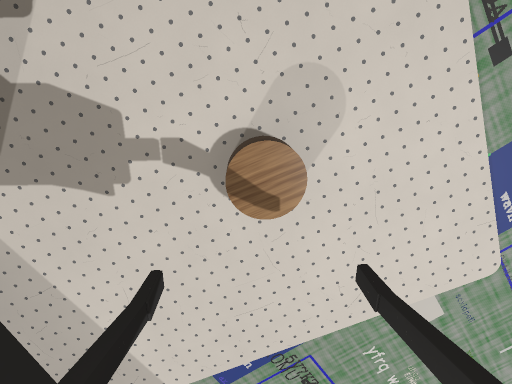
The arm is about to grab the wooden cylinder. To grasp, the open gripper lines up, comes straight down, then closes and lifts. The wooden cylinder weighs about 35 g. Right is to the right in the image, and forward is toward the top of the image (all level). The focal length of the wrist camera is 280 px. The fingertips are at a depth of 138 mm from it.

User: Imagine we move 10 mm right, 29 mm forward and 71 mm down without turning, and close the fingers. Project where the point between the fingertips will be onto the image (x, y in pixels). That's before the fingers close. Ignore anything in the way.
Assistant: (267, 178)

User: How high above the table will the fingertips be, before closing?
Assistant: 16 mm

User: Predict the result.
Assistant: It's held firmly, and lifts cleanly.

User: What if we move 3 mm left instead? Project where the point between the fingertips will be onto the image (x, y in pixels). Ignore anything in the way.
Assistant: (254, 275)

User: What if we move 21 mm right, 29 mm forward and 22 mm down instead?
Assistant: (298, 204)
